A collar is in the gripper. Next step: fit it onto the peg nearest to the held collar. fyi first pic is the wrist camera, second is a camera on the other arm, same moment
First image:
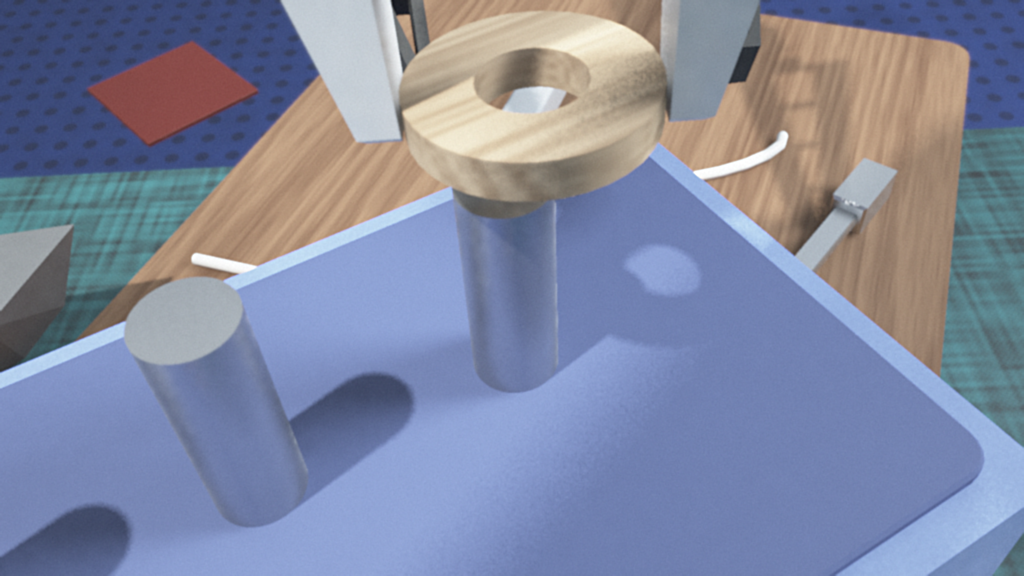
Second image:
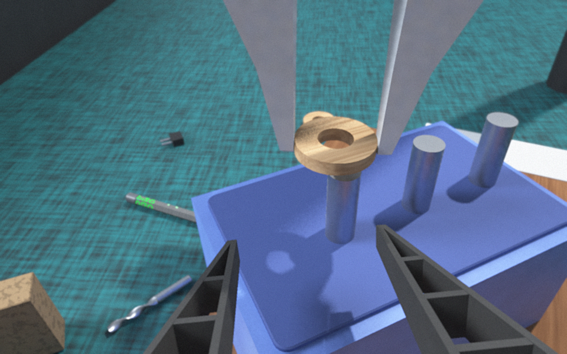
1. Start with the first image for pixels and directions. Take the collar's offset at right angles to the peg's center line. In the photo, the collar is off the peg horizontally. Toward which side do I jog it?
The left side
